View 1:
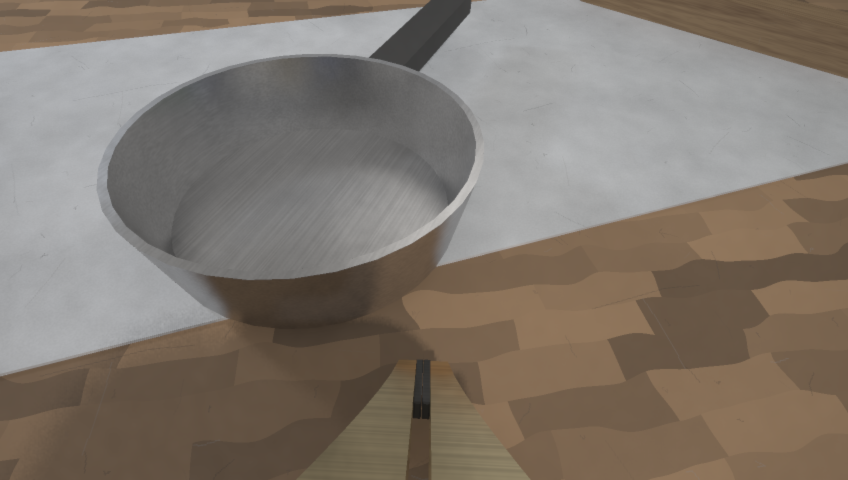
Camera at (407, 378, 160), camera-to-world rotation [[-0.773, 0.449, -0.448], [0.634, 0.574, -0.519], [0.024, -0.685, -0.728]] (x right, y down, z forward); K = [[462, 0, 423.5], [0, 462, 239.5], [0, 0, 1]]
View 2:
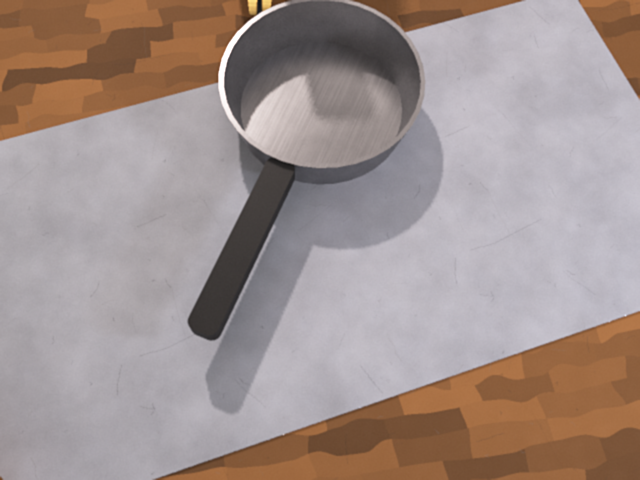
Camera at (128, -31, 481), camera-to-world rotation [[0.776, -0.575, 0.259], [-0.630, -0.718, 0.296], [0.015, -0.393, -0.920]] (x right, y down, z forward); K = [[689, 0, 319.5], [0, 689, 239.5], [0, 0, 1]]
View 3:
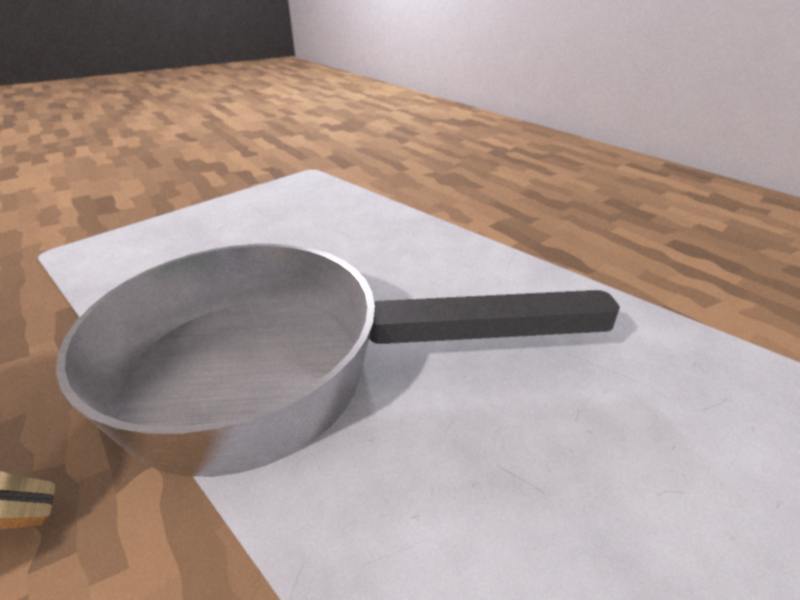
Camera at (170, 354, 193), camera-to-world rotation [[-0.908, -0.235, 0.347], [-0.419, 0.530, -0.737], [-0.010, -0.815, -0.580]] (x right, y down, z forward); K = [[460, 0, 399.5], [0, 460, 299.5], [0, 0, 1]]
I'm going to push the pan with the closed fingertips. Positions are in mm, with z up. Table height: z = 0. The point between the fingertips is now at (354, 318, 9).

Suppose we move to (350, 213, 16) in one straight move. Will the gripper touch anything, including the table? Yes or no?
Yes
